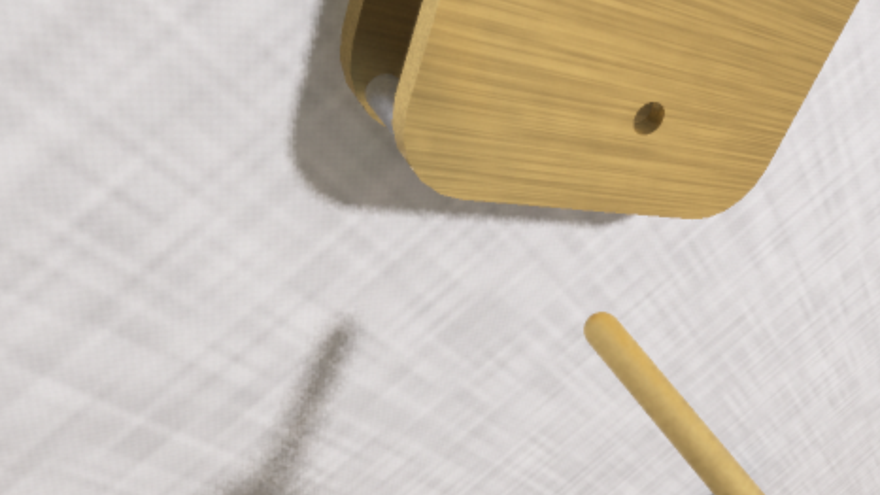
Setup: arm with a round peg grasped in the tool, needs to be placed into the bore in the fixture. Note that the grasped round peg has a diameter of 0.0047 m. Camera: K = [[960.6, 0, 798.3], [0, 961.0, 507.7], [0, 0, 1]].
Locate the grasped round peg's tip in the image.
[592, 318]
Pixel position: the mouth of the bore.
[648, 118]
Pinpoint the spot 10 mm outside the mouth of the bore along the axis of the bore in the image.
[690, 162]
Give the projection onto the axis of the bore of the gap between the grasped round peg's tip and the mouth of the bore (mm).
21.6 mm
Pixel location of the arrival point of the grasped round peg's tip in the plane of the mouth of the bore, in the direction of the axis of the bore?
[505, 212]
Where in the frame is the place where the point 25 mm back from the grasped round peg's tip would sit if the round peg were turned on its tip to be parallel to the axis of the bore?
[705, 456]
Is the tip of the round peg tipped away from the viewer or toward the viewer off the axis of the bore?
toward
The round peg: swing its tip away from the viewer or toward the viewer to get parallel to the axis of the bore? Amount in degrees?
away, 6°
